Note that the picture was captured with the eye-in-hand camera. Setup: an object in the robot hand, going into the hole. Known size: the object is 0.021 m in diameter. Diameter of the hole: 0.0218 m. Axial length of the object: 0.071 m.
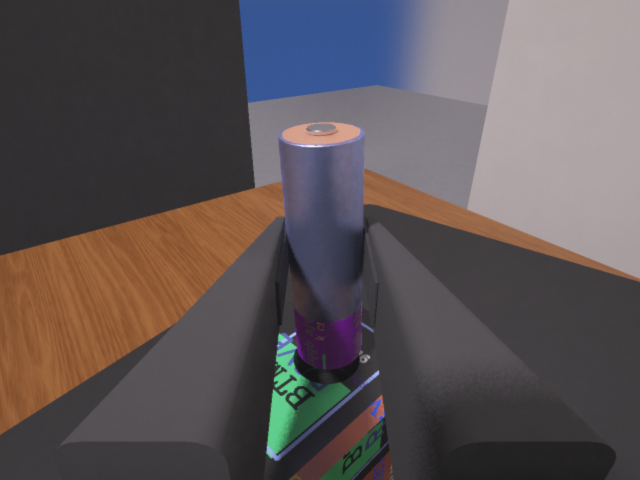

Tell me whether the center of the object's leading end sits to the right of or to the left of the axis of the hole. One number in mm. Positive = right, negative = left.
+0.8

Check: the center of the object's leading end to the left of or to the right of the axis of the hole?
Right

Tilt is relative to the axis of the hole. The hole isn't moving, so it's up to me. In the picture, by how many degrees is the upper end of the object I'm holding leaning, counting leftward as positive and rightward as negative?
2.2°

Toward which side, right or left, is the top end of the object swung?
left

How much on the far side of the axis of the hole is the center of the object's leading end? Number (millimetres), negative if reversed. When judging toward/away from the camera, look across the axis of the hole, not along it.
+1.8

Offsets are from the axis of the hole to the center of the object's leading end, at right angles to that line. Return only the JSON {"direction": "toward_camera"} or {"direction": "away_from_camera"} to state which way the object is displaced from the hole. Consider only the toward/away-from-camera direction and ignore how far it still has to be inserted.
{"direction": "away_from_camera"}

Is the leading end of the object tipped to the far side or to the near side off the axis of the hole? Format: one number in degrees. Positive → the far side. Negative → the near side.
+0.1

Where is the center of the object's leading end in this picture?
(329, 345)

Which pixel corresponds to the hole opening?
(326, 357)

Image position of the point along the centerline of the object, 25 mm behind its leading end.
(326, 283)

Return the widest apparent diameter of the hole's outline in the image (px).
66

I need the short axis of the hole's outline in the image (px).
50

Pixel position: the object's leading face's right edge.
(361, 345)

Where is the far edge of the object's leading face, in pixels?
(329, 323)

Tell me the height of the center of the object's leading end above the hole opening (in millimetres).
3.6

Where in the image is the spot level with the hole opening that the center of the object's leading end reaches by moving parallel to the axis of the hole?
(328, 353)

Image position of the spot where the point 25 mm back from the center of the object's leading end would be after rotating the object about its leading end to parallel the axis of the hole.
(330, 283)
